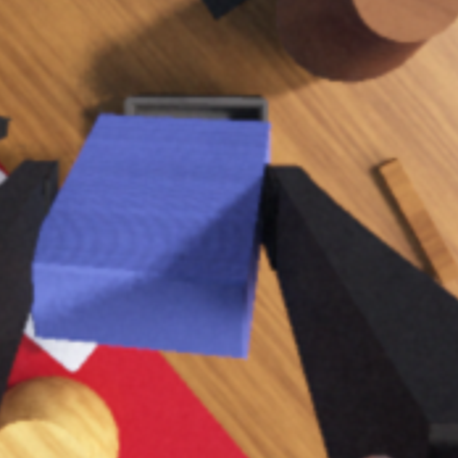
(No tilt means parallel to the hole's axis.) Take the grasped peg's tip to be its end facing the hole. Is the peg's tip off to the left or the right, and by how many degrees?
The right, 7°

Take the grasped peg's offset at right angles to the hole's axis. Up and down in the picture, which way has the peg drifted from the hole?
Up

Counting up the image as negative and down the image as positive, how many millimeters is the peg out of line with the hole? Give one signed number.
-1.9 mm

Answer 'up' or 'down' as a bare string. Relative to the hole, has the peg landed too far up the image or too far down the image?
up

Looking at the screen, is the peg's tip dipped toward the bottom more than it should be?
No

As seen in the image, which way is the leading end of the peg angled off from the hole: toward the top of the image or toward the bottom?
top

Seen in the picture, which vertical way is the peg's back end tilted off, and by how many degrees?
Down, 25°
